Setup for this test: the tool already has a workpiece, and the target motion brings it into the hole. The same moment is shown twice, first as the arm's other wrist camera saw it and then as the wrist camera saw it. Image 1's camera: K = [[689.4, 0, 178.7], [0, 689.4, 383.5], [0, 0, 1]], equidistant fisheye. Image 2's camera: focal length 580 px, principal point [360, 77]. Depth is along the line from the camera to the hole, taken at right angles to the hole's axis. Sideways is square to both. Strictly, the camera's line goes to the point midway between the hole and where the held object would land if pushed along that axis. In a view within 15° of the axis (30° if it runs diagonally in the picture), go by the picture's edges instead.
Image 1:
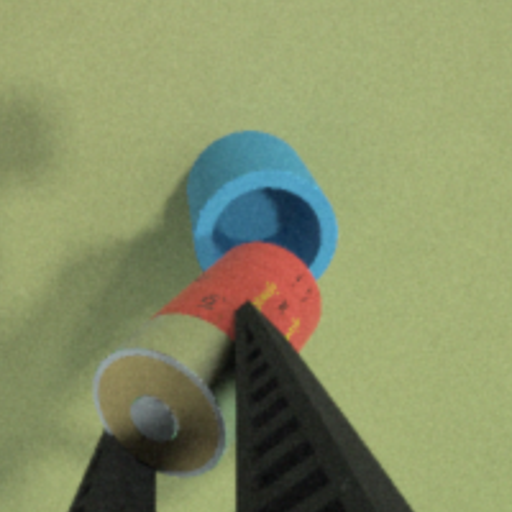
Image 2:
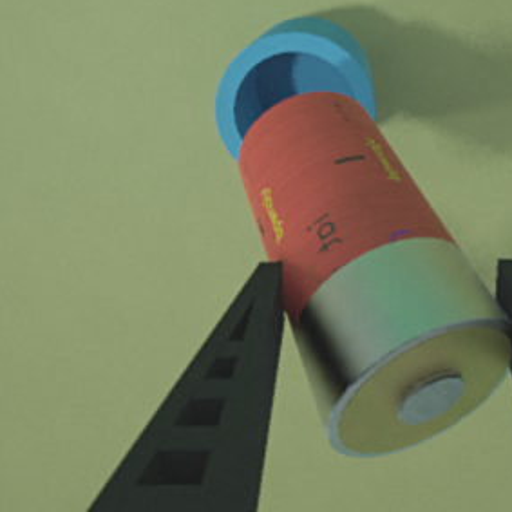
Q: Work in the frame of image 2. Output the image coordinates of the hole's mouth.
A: [295, 112]
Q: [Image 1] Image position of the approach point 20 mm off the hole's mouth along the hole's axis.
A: [277, 267]
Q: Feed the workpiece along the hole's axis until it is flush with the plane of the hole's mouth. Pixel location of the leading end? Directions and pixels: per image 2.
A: [315, 115]
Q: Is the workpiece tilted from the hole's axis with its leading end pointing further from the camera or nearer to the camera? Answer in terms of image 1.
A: Further
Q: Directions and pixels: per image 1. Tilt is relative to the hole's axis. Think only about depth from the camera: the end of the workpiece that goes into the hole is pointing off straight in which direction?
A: Away from the camera
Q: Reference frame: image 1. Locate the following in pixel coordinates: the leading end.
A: [266, 297]
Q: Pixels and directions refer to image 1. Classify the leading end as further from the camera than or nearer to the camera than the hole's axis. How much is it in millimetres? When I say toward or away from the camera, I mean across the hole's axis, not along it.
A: Further, 1.7 mm
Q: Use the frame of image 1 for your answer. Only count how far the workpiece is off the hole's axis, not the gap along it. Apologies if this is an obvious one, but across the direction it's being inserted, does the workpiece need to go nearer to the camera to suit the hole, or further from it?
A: nearer
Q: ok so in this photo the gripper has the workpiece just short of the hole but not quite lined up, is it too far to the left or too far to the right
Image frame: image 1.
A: too far to the left
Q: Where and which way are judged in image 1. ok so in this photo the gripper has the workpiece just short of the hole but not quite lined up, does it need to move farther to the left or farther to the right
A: farther to the right
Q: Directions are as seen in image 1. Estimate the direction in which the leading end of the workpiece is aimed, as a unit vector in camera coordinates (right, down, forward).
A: [0.48, -0.51, 0.71]
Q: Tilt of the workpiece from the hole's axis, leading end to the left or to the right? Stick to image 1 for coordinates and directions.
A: Right
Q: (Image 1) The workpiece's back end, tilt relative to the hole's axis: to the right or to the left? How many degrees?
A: Left, 29°
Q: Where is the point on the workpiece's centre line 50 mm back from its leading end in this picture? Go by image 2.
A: [398, 332]
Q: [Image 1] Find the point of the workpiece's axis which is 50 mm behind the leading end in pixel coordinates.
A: [180, 389]
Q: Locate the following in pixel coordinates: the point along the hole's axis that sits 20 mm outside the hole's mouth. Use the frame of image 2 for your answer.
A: [288, 132]
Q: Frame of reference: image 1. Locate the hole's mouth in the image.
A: [267, 239]
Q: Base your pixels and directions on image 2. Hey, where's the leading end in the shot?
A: [307, 149]
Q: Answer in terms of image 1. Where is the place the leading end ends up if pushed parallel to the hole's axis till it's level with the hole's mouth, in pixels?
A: [251, 249]
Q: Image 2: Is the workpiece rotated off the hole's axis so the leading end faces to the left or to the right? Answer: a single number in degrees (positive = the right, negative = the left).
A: -27
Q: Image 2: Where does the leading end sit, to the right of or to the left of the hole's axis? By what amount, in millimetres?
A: Right, 5.9 mm
